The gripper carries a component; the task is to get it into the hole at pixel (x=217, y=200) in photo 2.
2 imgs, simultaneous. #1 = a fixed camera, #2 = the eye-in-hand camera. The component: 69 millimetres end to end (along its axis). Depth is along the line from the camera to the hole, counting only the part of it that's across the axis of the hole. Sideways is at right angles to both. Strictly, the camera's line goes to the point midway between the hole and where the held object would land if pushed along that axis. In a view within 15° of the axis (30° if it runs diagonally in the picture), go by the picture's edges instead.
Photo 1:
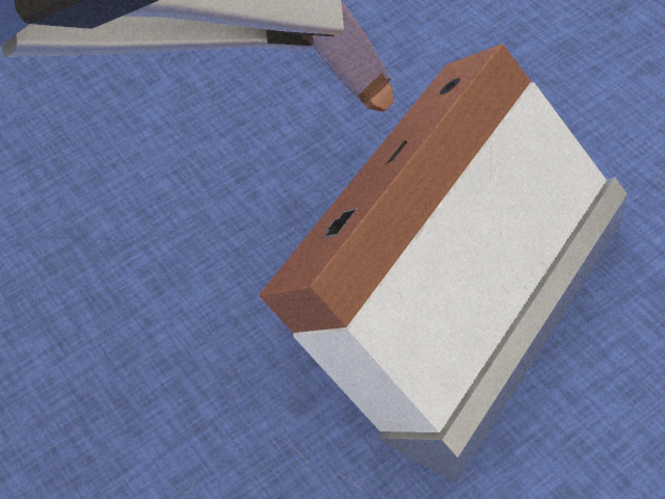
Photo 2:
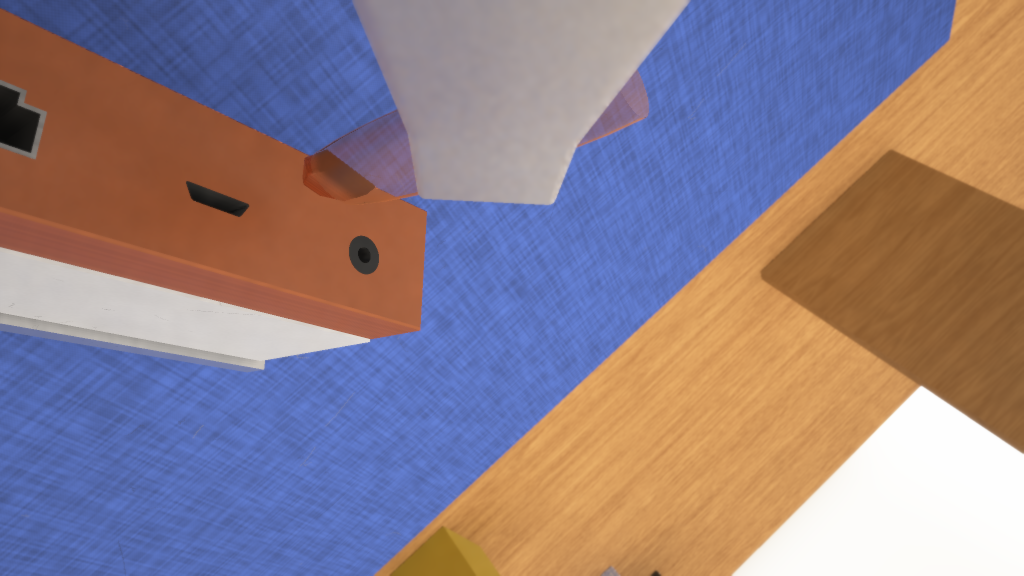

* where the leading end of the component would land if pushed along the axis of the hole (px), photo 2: [277, 201]
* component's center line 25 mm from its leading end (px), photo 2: [405, 156]
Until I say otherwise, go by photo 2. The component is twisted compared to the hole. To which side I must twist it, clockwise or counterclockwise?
Counterclockwise
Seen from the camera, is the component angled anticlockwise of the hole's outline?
No
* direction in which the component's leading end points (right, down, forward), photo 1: [0.59, 0.75, 0.31]
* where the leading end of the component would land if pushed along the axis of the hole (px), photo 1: [408, 131]
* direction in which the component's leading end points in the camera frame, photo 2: [-0.83, 0.15, 0.54]
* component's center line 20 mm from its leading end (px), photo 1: [356, 63]
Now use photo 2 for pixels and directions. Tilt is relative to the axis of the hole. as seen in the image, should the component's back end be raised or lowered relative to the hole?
it should be raised.
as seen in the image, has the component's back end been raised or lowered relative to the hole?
it's been lowered.
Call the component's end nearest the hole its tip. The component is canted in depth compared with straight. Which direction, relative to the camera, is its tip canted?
Toward the camera
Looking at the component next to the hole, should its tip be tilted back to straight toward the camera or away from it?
Its tip should be tilted back away from the camera.
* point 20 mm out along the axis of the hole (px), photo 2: [280, 174]
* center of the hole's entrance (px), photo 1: [397, 151]
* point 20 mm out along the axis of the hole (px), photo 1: [363, 109]
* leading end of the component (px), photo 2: [312, 187]
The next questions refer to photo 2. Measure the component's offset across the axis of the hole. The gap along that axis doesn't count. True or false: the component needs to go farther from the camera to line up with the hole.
False
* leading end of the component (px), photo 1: [388, 106]
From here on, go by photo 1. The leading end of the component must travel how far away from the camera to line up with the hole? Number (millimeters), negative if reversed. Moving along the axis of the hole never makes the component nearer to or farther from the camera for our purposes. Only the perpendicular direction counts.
-11.4
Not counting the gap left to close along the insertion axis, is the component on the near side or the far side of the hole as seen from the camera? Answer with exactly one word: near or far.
far
